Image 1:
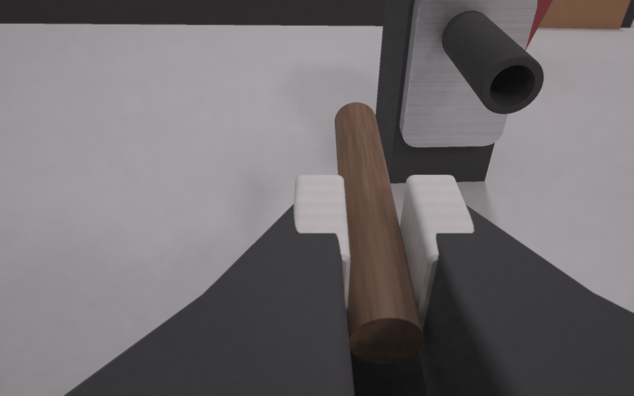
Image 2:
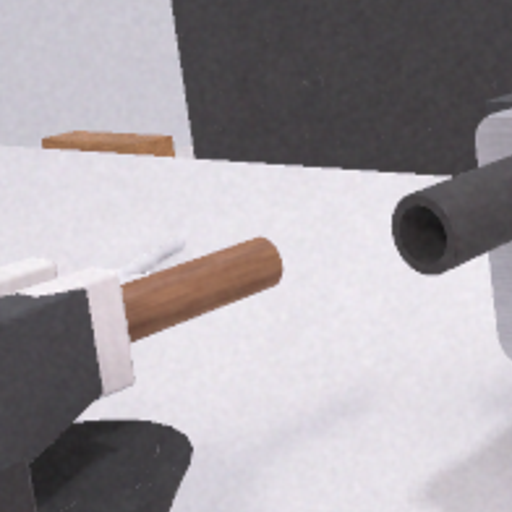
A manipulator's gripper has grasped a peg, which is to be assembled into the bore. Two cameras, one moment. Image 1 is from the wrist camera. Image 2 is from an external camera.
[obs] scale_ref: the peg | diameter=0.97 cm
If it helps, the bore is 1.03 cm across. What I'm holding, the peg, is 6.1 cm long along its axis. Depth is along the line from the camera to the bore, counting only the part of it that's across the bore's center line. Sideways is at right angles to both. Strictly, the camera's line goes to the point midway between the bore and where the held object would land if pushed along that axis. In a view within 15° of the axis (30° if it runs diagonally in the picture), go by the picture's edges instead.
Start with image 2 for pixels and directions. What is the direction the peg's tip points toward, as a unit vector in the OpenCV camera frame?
[0.61, -0.19, 0.77]

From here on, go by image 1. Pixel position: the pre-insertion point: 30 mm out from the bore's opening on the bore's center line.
x=574, y=155

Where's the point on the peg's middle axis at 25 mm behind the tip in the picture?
x=363, y=183

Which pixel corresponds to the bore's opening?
x=512, y=86

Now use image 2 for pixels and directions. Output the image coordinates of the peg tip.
x=264, y=262

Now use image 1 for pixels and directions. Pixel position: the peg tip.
x=355, y=121

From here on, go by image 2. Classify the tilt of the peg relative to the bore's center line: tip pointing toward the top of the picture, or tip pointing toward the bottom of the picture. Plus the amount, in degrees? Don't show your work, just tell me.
1 degree down

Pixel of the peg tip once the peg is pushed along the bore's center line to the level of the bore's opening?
x=276, y=257

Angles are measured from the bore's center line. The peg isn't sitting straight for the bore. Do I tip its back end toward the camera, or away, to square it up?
Toward

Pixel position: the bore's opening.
x=422, y=235

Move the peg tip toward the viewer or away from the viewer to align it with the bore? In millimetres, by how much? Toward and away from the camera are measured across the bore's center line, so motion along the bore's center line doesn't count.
36.5 mm toward

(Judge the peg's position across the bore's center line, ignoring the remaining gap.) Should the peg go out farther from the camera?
No

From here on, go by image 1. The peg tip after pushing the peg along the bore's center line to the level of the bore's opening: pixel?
x=354, y=115

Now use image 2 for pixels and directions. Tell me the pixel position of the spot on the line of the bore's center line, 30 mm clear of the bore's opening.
x=295, y=289
